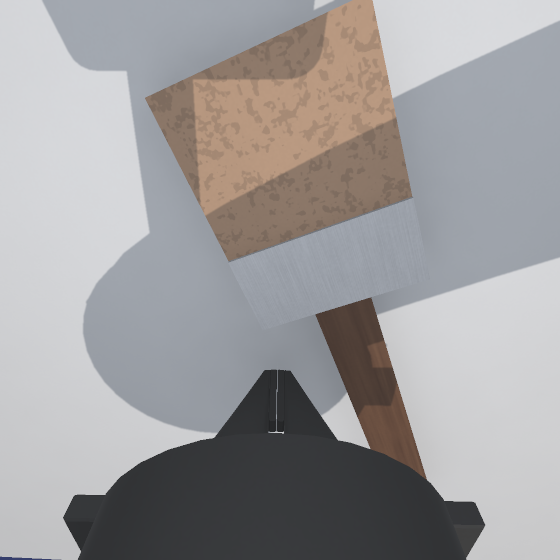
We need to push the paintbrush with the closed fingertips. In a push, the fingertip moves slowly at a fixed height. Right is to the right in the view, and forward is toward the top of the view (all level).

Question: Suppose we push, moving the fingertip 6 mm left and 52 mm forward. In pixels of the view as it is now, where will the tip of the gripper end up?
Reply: (257, 251)

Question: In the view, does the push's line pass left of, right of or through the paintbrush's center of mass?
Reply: Left of it

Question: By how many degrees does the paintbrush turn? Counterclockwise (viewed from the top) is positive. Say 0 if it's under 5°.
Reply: -12
